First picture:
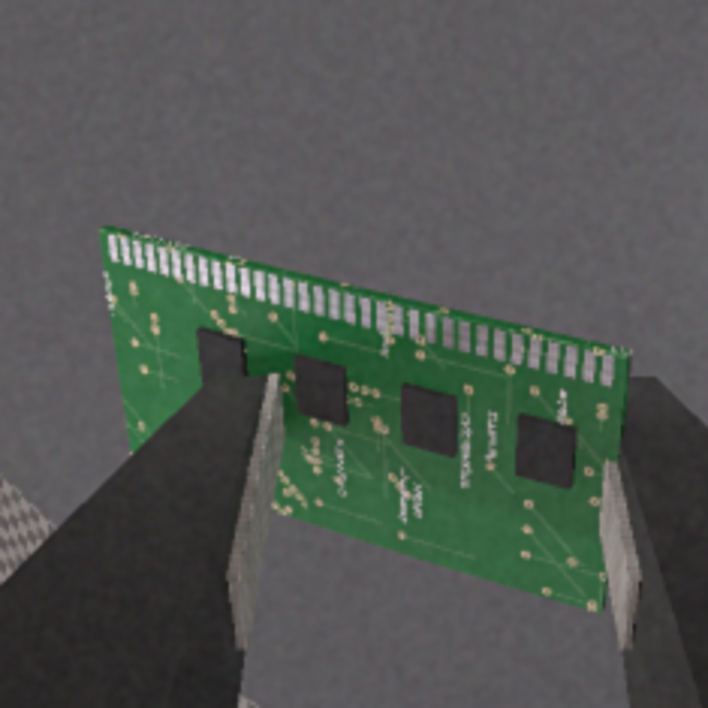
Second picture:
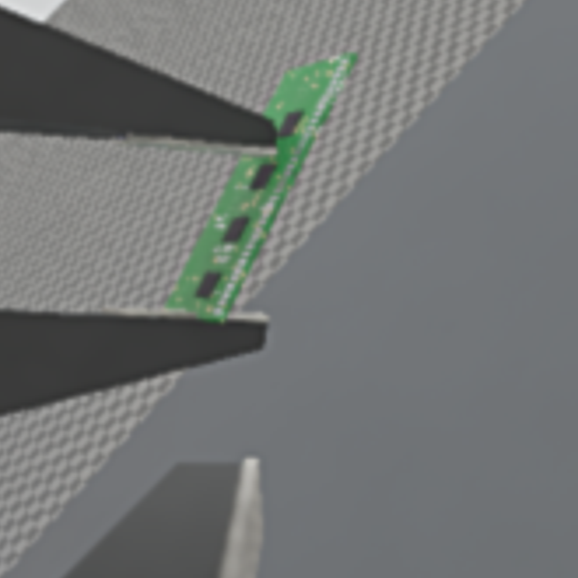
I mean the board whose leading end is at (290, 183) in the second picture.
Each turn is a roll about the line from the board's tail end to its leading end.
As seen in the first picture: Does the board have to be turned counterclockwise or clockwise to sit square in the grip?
counterclockwise
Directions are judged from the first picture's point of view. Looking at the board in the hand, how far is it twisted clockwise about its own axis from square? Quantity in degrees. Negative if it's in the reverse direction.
26
